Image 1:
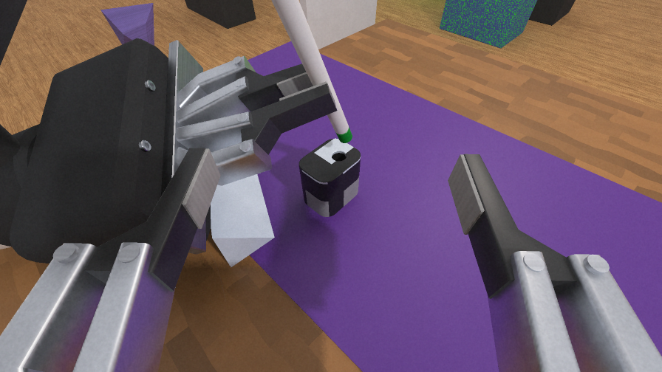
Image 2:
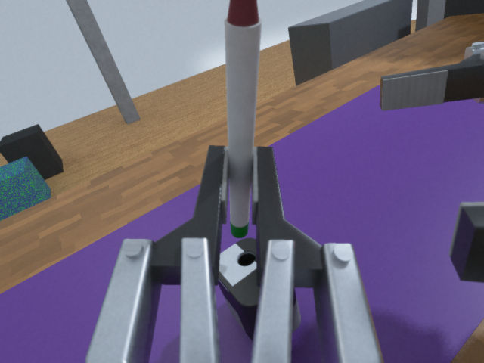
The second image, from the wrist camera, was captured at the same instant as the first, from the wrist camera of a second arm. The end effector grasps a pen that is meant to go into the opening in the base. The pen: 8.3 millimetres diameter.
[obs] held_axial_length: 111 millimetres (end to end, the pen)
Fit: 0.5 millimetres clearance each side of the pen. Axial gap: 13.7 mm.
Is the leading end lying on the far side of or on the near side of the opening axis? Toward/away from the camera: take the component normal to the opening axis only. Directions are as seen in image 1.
far side

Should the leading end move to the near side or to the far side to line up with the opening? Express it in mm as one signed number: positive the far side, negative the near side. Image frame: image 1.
-1.1

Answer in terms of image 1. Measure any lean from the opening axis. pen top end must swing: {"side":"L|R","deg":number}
{"side":"R","deg":14}

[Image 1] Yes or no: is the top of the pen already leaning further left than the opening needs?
yes

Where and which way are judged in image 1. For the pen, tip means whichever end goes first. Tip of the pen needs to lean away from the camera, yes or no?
No

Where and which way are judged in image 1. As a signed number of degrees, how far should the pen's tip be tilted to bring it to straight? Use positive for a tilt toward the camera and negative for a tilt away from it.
+18°

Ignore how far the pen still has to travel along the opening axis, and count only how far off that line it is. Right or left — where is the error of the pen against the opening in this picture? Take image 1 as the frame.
Right

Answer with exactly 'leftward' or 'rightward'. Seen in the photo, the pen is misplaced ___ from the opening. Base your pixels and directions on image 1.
rightward
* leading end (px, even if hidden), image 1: x=345, y=138
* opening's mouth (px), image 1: x=338, y=155
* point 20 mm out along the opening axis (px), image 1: x=338, y=130
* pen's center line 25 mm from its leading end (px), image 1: x=335, y=113
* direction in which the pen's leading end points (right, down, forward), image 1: [0.26, 0.37, 0.89]
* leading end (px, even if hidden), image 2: x=239, y=231
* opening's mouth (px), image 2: x=246, y=258
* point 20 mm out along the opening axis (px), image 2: x=235, y=228
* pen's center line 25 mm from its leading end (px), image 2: x=239, y=200
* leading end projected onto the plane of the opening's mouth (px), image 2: x=245, y=251
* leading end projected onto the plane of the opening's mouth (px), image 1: x=345, y=154
